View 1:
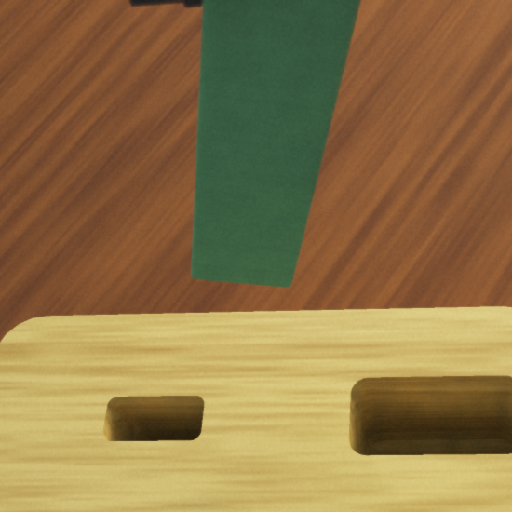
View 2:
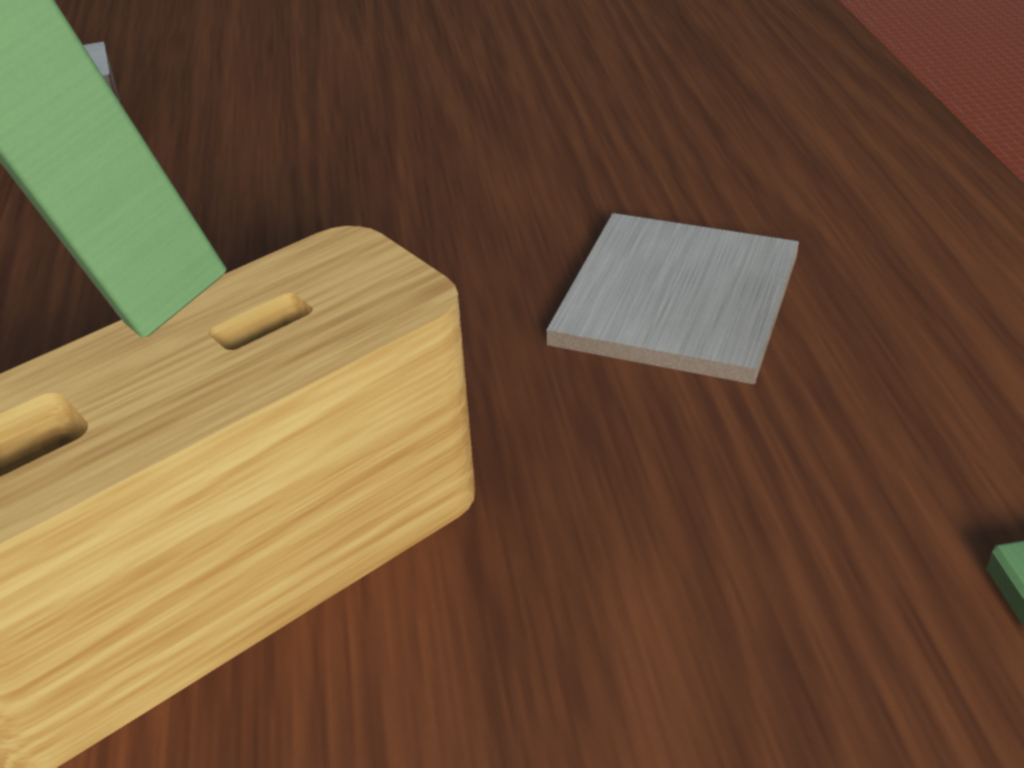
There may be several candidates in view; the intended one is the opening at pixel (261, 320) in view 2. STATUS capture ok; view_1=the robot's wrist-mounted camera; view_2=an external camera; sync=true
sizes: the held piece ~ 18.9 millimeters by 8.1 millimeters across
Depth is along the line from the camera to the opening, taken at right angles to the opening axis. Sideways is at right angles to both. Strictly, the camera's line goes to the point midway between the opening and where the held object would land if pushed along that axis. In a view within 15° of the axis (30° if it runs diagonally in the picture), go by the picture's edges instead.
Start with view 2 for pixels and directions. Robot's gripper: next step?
Swing the held piece's top 15.7° right and 5.3° away from the camera, pivoting on its leading end. Roll it 2.0° clockwise, as seen from its top. Shift the held piece 14.0 mm right and 26.8 mm away from the camera. Then guide it straight in.
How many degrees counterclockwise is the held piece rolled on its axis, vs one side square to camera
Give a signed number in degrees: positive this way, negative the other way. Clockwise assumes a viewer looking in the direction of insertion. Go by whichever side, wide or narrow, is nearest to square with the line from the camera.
10.4
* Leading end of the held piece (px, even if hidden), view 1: (242, 267)
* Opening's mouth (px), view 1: (153, 418)
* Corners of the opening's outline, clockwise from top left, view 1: (108, 396), (205, 395), (200, 440), (101, 441)
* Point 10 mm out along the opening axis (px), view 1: (138, 399)
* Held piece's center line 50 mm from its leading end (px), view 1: (266, 96)
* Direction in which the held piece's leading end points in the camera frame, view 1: [-0.21, 0.41, 0.89]
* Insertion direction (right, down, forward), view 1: [0.08, 0.44, 0.90]
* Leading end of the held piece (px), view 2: (178, 299)
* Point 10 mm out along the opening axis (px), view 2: (252, 281)
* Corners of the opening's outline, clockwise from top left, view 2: (204, 330), (291, 290), (316, 310), (229, 352)
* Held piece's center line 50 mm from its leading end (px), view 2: (11, 63)
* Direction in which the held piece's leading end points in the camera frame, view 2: [0.27, 0.62, 0.73]
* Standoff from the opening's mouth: 26.8 mm
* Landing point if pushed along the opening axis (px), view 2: (209, 415)
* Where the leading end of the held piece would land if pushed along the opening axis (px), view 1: (269, 332)
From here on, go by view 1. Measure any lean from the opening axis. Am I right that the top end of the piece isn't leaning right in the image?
No
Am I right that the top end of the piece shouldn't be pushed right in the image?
Yes
